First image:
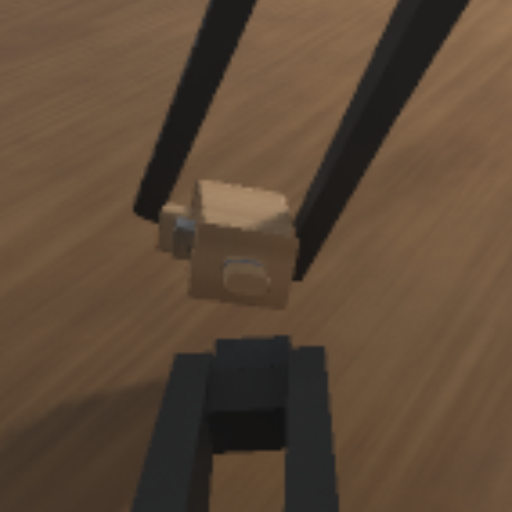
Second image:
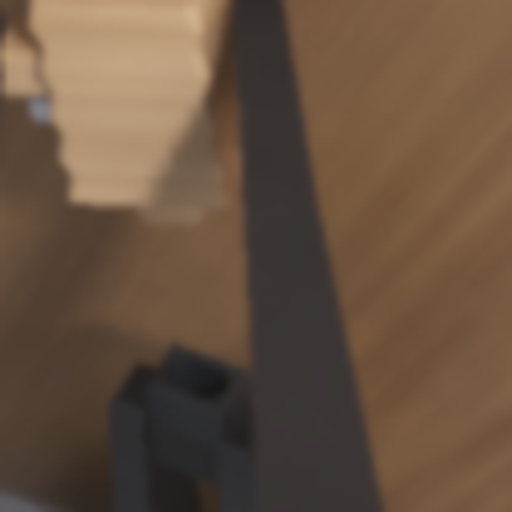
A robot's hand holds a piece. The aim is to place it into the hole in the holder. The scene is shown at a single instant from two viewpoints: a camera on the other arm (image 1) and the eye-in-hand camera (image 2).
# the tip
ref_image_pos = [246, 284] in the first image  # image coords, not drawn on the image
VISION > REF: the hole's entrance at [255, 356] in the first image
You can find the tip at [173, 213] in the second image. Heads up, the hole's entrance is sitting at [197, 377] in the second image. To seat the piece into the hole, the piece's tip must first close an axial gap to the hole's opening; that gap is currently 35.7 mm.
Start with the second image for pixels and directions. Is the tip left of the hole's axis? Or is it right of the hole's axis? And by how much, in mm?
0.8 mm left

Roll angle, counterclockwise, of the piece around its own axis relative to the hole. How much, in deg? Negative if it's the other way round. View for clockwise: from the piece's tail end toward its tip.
16

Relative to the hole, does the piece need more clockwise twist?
Yes.

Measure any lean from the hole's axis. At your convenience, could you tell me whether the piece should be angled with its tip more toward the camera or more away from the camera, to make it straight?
Away

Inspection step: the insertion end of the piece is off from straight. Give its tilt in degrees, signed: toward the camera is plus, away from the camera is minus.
9°

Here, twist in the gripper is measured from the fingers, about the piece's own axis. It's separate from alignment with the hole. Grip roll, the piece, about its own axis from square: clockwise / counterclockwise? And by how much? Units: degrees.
14 degrees clockwise

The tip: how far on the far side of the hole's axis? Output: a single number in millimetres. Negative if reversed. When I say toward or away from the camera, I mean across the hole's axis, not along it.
5.4

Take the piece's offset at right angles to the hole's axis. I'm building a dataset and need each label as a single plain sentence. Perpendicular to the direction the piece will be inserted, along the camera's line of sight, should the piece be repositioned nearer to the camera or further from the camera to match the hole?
It should be repositioned nearer to the camera.

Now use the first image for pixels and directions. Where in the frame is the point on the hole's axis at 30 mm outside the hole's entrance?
[260, 280]

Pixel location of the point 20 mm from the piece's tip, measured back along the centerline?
[240, 251]

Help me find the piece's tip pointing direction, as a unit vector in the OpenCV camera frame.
[0.23, 0.51, -0.83]

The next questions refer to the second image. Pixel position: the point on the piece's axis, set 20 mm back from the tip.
[154, 108]

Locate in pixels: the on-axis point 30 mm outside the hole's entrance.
[184, 263]

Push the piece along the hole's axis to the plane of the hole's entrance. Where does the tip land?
[189, 351]

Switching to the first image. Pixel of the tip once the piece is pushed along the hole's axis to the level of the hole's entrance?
[239, 374]

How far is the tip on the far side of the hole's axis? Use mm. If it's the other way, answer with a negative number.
4.6

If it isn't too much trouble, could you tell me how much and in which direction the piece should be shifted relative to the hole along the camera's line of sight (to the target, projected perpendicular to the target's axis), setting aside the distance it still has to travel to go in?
4.6 mm toward the camera

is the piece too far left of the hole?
yes
